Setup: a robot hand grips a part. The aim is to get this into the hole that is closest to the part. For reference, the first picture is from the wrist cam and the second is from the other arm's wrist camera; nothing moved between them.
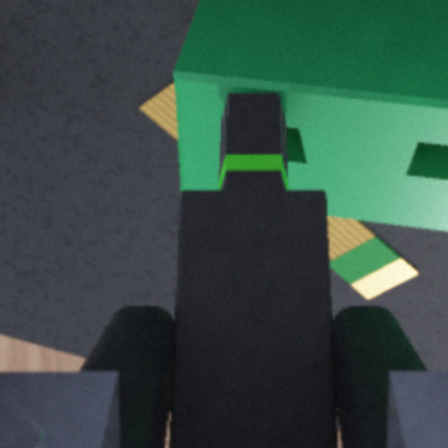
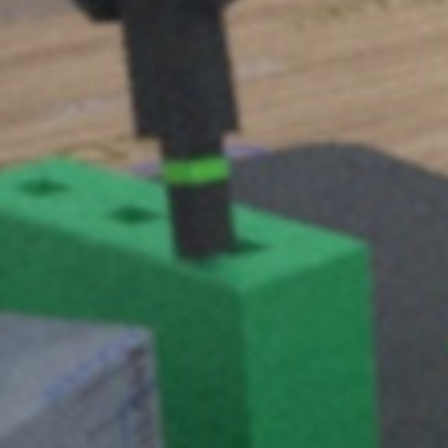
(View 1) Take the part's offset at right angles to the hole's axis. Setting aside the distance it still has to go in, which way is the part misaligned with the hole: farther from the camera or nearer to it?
Nearer
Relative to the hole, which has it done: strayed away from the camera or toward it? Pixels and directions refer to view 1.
toward
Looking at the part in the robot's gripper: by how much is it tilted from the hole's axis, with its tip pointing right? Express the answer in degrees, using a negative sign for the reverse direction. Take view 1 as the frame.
-10
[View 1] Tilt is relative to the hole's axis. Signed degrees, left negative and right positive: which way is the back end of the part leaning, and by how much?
+10°
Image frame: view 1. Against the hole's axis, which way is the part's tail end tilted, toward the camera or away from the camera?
Away
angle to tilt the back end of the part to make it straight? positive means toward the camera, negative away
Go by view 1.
+2°
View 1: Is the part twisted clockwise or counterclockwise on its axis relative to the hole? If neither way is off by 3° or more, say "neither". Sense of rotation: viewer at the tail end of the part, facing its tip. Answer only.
neither
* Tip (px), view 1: (253, 106)
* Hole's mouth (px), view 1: (271, 142)
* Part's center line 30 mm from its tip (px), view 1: (253, 359)
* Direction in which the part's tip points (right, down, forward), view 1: [0.00, -0.61, 0.79]
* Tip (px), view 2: (204, 255)
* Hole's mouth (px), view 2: (234, 246)
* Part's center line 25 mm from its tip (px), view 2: (173, 33)
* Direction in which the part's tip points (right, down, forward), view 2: [0.10, 0.98, 0.15]
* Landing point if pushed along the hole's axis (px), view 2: (204, 262)
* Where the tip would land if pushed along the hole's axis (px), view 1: (254, 101)
